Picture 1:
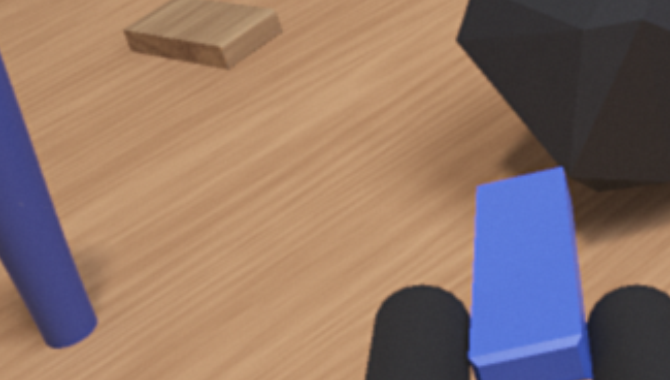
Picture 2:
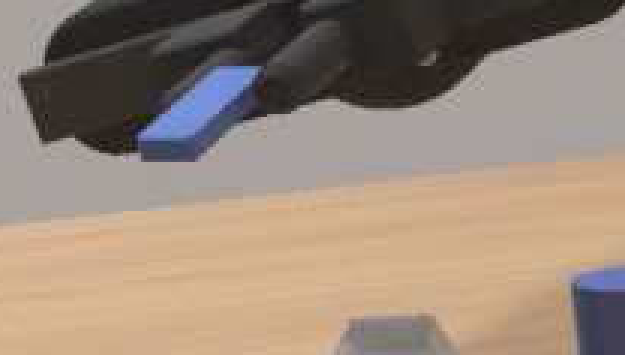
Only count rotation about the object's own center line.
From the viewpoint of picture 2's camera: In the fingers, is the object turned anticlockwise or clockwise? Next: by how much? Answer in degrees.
13.7 deg clockwise
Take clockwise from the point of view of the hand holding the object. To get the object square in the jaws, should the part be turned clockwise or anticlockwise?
clockwise
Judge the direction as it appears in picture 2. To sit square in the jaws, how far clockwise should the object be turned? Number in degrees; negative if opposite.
-13.7
